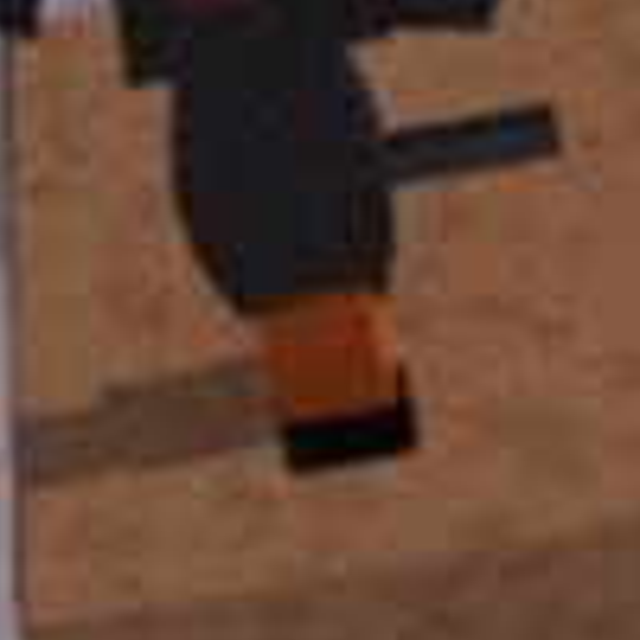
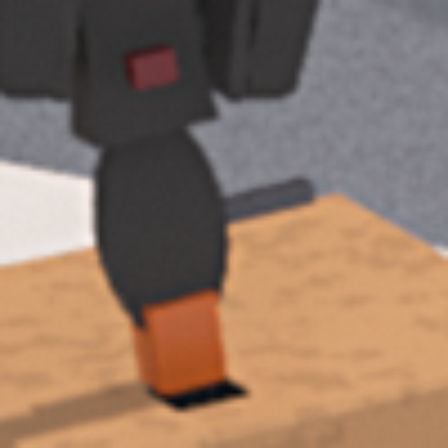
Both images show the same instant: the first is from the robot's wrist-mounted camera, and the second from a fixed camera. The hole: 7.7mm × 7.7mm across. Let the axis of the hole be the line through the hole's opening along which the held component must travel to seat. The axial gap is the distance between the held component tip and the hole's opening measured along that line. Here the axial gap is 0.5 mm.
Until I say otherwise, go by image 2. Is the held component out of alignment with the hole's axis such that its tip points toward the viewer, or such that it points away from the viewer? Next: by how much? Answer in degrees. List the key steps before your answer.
Tip at (183, 378)
30 mm back along its center line: (137, 74)
If it were straight, that would be at (165, 75)
The difference has a component of 3.3 px away from the viewer
At about 3.23 px/mm, that's 3.3 / 3.23 = 1.0 mm
Its back end leans asin(1.0 / 30) = 2° that way, so its tip points toward the viewer
Answer: 2° toward
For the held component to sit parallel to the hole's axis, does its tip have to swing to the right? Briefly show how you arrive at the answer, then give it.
Tip at (183, 378)
30 mm back along its center line: (137, 74)
If it were straight, that would be at (165, 75)
The difference has a component of 27.5 px to the left
At about 11.05 px/mm, that's 27.5 / 11.05 = 2.5 mm
Its back end leans asin(2.5 / 30) = 5° that way, so its tip points to the right
Answer: No
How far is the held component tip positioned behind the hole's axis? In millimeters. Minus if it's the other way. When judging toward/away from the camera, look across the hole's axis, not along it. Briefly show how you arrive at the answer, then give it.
Image 2: tip at (183, 378), hole at (197, 391)
Image 1: tip at (336, 375), hole at (346, 415)
Let g be the gap along the axis, d the offset away from image 2's camera, and s the offset to the right in image 2
s ≈ -1.3 mm
In image 2 it looks 1.4 mm out along the axis: 0.93 g + 0.36 d = 1.4
In image 1 it looks 2.4 mm out along the axis: 0.67 g + 0.68 d - 0.31 s = 2.4
Solving: g = 0.6 mm, d = 2.3 mm
Answer: 2.3
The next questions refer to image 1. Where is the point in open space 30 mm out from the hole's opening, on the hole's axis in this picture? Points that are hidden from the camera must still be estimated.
(271, 3)
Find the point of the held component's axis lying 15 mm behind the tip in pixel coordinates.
(283, 179)
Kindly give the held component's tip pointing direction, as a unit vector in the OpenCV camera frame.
[0.23, 0.76, 0.60]
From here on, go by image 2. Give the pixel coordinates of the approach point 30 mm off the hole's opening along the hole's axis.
(179, 87)
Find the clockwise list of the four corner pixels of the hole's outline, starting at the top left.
(142, 388), (217, 370), (253, 394), (177, 412)
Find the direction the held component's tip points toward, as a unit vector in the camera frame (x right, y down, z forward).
[0.08, 0.96, 0.27]
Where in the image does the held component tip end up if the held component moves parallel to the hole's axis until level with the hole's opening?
(183, 383)
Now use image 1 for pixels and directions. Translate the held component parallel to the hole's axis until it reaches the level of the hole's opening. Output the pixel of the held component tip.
(337, 381)
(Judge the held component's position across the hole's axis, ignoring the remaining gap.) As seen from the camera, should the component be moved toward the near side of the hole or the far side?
near
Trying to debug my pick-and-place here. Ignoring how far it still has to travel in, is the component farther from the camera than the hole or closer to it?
Farther
